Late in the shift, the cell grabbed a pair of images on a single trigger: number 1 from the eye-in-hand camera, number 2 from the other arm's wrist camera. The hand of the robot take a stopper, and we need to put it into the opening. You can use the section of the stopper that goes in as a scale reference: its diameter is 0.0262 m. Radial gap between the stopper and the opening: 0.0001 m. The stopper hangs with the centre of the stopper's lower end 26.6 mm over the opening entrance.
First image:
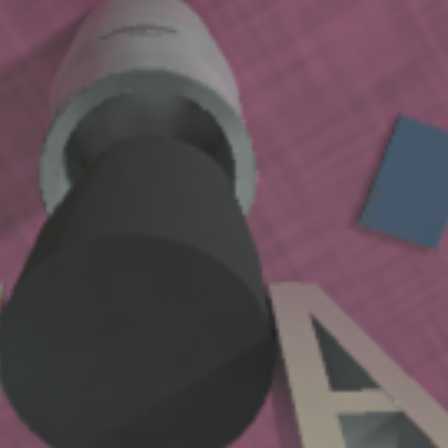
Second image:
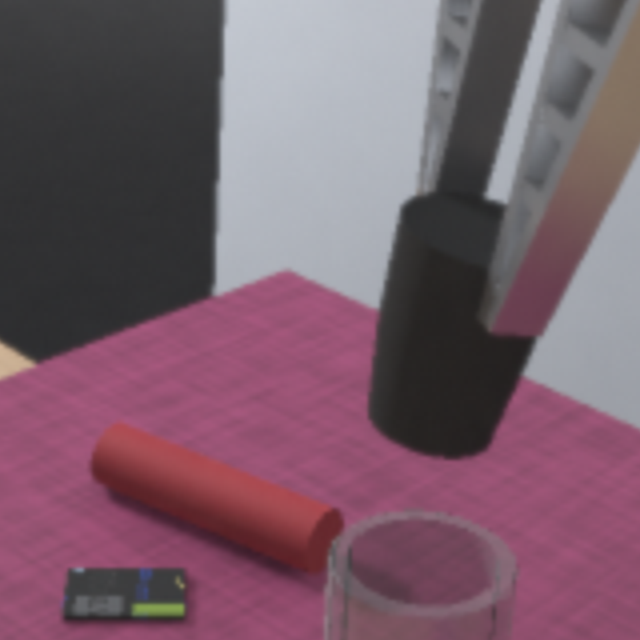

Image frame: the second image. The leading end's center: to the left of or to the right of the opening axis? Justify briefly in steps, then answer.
Leading end at x=429, y=423, opening at x=423, y=560
Gap along the axis ≈ 26.6 mm
Pushed straight in, it lands at x=418, y=559
Its miss has a component of 5.4 px to the left
Scale that way ≈ 5.81 px/mm
Offset = 5.4 / 5.81 = 0.9 mm
Answer: left
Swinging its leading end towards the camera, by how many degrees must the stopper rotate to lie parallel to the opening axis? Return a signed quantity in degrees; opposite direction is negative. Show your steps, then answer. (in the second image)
If it were straight, the stopper would be seen about 61° from end-on
It's seen about 61° from end-on
Its tail end leans 61 - 61 = 0°
Answer: 0
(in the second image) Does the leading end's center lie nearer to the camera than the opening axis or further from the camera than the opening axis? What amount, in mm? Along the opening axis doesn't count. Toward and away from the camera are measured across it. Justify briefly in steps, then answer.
The second image: leading end at x=429, y=423, opening at x=423, y=560
The first image: leading end at x=153, y=216, opening at x=147, y=176
Let g be the gap along the axis, d the offset away from the second image's camera, and s the offset to the right in the second image
s ≈ -0.9 mm
In the second image it looks 22.4 mm out along the axis: 0.84 g + 0.55 d = 22.4
In the first image it looks 0.5 mm across the axis (right is positive): 0.91 d - 0.41 s = 0.5
Solving: g = 26.6 mm, d = 0.1 mm
Answer: further, 0.1 mm
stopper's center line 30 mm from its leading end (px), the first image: x=138, y=330
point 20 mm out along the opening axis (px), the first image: x=149, y=209
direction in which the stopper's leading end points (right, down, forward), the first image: [0.07, -0.28, 0.96]
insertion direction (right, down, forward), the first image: [0.00, -0.13, 0.99]
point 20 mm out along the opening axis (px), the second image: x=432, y=458
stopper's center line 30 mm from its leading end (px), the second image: x=474, y=265
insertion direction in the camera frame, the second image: [-0.07, 0.94, 0.33]
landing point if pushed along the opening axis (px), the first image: x=151, y=171
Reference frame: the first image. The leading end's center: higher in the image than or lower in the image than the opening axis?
higher
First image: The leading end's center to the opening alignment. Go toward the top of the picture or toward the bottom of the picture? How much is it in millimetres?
down, 0.8 mm
